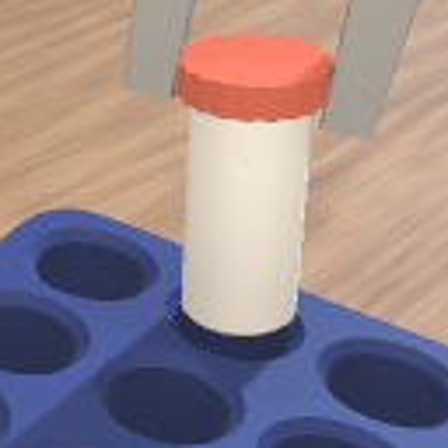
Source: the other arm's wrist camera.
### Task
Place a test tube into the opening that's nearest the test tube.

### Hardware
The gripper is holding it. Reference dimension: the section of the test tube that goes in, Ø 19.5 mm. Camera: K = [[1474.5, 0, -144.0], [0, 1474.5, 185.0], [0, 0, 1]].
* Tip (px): x=237, y=309
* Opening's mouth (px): x=234, y=319
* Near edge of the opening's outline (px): x=226, y=350
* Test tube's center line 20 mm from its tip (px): x=244, y=207
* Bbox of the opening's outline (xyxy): [175, 286, 293, 354]
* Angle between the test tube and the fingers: 18 deg
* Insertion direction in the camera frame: [-0.07, 0.86, 0.50]
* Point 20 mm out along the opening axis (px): x=257, y=222
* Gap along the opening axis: 2.3 mm
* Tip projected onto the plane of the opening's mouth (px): x=234, y=320

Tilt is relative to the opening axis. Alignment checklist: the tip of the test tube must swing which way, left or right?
left

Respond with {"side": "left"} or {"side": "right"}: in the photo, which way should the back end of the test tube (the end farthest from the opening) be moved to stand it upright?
{"side": "right"}
